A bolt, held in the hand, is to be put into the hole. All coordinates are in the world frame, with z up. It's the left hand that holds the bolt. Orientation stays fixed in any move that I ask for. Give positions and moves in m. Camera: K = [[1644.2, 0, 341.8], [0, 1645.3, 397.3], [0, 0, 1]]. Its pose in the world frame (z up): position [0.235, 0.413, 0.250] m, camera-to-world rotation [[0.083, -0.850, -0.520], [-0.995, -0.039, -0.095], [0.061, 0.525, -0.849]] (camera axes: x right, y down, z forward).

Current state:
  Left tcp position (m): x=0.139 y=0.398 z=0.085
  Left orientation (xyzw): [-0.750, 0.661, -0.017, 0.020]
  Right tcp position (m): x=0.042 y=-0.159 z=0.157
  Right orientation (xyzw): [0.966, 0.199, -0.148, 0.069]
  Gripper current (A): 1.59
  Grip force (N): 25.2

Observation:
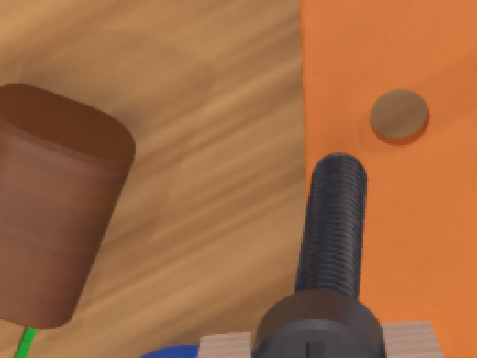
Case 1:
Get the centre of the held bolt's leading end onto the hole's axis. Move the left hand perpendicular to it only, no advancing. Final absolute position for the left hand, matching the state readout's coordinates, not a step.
x=0.145 y=0.389 z=0.085
